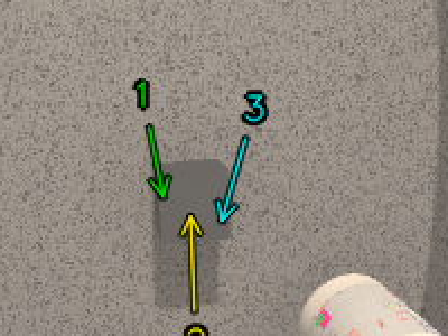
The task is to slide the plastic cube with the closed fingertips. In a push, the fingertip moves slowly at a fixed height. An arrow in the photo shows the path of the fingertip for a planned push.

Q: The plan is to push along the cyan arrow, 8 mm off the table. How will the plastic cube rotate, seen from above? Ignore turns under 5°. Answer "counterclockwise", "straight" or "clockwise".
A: clockwise
